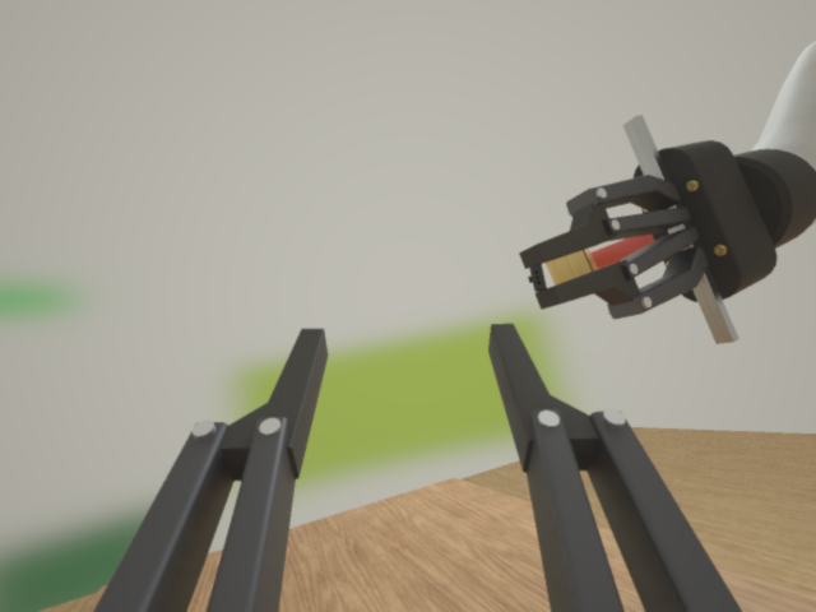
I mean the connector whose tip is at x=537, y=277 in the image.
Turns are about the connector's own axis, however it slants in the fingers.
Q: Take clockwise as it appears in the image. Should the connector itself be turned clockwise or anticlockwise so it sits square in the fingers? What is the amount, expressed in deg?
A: Anticlockwise, 9 degrees
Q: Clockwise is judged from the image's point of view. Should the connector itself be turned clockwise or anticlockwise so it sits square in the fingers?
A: Anticlockwise
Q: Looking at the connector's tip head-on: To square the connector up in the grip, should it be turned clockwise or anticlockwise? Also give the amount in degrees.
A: Anticlockwise, 9 degrees
